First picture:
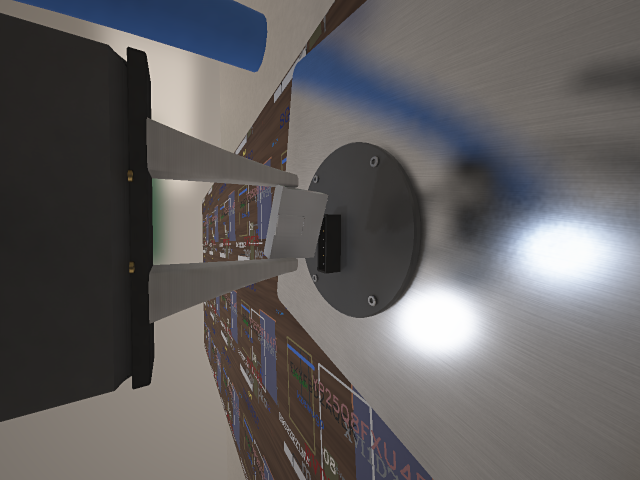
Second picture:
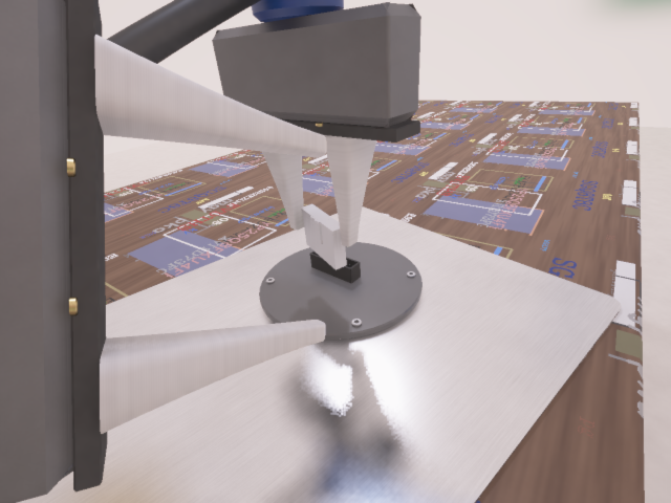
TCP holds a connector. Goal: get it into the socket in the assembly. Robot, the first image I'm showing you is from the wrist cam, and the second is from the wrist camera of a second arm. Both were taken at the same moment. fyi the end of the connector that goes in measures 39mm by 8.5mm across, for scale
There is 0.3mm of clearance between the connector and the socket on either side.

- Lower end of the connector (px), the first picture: [317, 225]
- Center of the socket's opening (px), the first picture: [321, 243]
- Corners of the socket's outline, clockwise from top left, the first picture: [318, 216], [325, 216], [324, 271], [318, 269]
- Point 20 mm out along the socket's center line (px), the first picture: [297, 244]
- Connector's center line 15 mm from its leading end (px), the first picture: [296, 223]
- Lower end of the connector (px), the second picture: [325, 254]
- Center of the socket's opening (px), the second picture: [334, 257]
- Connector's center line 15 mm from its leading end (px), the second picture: [323, 236]
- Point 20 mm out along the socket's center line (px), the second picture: [332, 234]
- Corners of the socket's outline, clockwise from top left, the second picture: [311, 253], [319, 248], [357, 262], [350, 267]
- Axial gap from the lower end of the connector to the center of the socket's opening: 17.8 mm
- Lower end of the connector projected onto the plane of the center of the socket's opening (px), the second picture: [327, 276]
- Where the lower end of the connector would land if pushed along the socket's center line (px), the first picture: [340, 225]
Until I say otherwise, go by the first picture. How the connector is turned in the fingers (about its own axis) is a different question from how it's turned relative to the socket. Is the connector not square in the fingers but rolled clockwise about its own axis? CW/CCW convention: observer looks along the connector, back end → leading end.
Yes
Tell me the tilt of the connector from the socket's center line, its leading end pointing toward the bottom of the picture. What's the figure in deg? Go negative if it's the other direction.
3.0
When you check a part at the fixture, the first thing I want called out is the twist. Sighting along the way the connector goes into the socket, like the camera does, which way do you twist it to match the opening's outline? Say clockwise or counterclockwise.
counterclockwise
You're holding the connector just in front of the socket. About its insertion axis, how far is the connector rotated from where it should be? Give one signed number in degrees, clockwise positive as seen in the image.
+16.9°
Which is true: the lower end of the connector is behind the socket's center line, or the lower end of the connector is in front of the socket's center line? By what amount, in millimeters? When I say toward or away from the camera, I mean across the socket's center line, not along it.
23.0 mm in front
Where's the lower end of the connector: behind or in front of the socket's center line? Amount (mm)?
23.0 mm in front
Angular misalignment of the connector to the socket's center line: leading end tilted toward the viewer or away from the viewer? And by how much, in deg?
3.5° away
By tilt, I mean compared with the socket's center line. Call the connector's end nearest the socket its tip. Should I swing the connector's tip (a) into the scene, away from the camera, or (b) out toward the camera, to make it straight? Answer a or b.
b
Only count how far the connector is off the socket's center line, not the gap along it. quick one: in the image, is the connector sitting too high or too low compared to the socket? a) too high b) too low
a
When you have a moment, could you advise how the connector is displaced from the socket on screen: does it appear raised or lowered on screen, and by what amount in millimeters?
Raised, 12.1 mm
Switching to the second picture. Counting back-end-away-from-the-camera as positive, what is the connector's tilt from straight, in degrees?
-4.6 degrees
